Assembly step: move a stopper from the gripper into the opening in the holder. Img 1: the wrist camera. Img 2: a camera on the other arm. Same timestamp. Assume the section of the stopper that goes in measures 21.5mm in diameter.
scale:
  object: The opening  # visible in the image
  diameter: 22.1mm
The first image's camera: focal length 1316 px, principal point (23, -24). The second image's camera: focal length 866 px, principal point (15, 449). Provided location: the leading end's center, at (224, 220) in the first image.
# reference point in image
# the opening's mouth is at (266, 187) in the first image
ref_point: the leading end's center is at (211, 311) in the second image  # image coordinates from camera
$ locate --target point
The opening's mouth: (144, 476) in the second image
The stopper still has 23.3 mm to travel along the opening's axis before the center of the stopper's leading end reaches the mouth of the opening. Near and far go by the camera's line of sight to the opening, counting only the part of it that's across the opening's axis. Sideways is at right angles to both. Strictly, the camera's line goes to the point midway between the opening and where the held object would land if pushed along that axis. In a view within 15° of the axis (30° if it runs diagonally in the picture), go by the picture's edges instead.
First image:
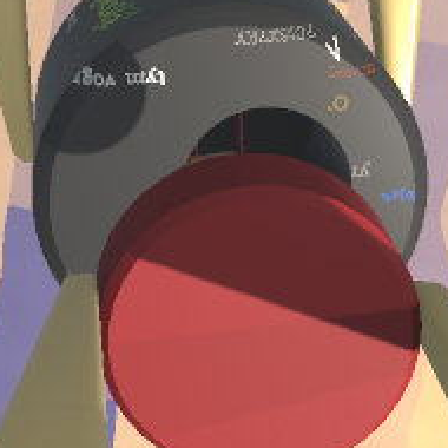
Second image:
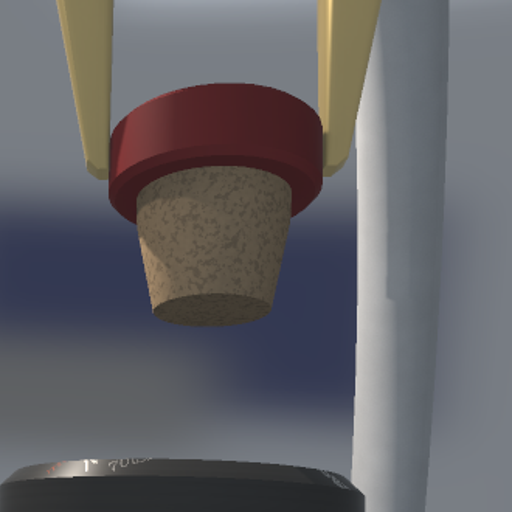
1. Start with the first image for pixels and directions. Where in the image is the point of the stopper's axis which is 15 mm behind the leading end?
(242, 283)

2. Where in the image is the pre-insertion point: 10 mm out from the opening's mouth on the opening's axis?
(279, 219)

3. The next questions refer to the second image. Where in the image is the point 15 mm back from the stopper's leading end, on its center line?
(212, 210)

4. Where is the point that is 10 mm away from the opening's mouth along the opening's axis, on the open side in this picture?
(146, 409)

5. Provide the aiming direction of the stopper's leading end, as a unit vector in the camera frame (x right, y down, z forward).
[-0.04, 0.99, -0.13]

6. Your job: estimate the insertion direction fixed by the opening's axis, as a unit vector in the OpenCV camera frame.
[-0.04, 0.99, -0.13]

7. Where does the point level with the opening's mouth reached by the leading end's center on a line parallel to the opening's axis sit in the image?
(209, 473)

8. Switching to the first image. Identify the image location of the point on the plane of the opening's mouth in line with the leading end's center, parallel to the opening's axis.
(201, 144)

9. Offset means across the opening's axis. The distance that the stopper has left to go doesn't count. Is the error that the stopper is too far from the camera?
No

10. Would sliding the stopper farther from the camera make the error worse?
No

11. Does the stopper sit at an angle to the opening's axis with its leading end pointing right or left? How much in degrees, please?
0°

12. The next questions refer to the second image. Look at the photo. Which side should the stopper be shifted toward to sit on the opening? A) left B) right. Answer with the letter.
A

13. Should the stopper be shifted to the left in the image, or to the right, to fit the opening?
It should be shifted to the left.
